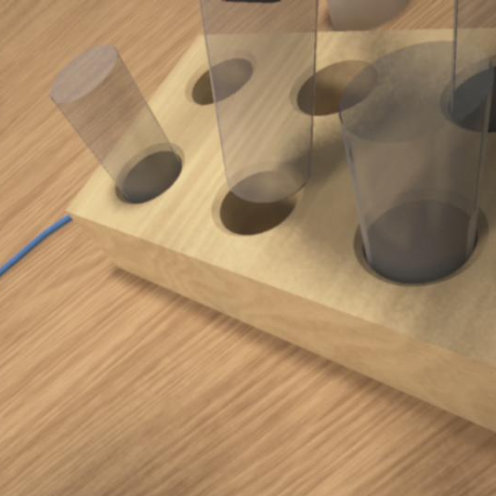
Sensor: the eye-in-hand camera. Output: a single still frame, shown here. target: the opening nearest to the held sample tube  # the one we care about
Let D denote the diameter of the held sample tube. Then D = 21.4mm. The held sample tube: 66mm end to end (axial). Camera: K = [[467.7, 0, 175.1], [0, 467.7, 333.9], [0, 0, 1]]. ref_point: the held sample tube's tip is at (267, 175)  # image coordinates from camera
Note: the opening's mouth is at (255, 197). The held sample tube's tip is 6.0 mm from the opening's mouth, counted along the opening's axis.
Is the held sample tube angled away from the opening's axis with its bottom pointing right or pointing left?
Left

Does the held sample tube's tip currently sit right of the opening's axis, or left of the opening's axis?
Right
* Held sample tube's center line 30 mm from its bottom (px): (261, 58)
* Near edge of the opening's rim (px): (266, 226)
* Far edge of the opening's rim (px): (245, 172)
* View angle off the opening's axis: 46°
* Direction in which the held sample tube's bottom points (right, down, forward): [0.21, 0.50, 0.84]
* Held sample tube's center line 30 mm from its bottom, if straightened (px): (227, 71)
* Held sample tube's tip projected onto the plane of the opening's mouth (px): (274, 191)
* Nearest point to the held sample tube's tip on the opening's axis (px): (248, 182)
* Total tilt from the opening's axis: 14°
